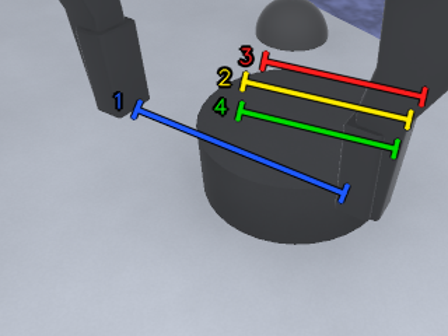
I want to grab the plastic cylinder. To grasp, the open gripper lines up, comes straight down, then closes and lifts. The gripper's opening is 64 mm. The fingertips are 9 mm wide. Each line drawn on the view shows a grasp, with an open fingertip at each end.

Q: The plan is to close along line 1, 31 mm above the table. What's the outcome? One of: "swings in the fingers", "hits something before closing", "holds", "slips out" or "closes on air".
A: closes on air
